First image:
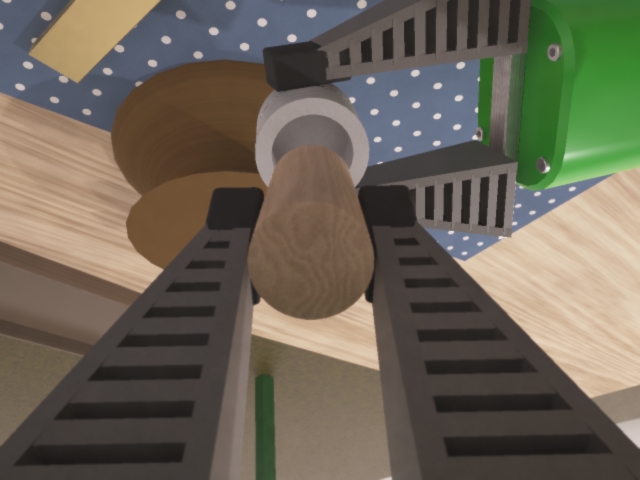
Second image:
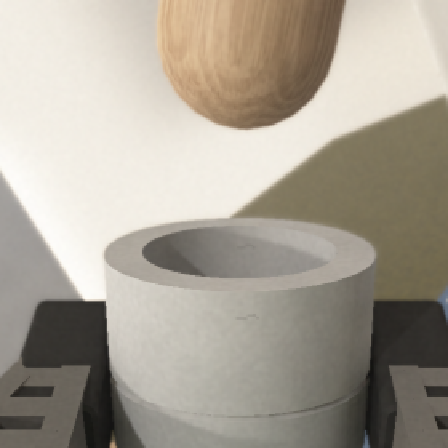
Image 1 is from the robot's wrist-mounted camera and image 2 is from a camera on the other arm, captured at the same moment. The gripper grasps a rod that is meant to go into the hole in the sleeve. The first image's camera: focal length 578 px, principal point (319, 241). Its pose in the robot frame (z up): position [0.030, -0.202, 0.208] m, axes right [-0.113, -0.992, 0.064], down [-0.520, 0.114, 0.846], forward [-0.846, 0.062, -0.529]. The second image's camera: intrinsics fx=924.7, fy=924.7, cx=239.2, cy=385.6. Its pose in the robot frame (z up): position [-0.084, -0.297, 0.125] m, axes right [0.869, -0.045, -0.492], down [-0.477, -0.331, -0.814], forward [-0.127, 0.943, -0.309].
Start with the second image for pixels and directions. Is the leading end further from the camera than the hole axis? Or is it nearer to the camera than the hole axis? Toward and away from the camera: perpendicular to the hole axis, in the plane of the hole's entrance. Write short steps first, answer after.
The second image: leading end at (231, 126), hole at (239, 249)
The first image: leading end at (311, 177), hole at (312, 154)
Let g be the gap along the axis, d the offset away from the second image's camera, and s the offset to the right in the second image
s ≈ -0.9 mm
In the second image it looks 13.3 mm out along the axis: 0.96 g + 0.27 d = 13.3
In the first image it looks -1.3 mm across the axis (right is positive): -1.0 d + 0.09 s = -1.3
Solving: g = 13.5 mm, d = 1.2 mm
Final answer: further

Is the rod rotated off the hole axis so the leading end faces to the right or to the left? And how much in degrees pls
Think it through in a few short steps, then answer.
Leading end at (231, 126)
10 mm back along its center line: (247, 29)
If it were straight, that would be at (231, 28)
The difference has a component of 16.7 px to the right
At about 9.54 px/mm, that's 16.7 / 9.54 = 1.8 mm
Its tail end leans asin(1.8 / 10) = 10° that way, so its leading end points to the left
Final answer: left, 10 degrees

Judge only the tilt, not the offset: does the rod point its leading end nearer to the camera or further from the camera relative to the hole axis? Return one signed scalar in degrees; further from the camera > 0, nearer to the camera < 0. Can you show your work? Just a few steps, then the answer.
If it were straight, the rod would be seen about 82° from end-on
It's seen about 85° from end-on
Its tail end leans 85 - 82 = 3° further from the camera, so its leading end points nearer to the camera
Final answer: -3
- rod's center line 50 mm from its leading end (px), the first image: (311, 240)
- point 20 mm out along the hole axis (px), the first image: (318, 183)
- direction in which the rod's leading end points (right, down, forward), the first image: [-0.01, -0.32, 0.95]
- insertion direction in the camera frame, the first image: [-0.08, -0.47, 0.88]
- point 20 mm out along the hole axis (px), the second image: (239, 63)
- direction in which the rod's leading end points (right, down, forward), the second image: [-0.17, 0.92, 0.35]
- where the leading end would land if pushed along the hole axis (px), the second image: (232, 246)
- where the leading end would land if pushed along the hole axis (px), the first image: (308, 158)

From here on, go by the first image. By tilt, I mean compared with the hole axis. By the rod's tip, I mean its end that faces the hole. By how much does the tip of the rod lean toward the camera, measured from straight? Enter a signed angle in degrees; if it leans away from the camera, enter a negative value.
-10°
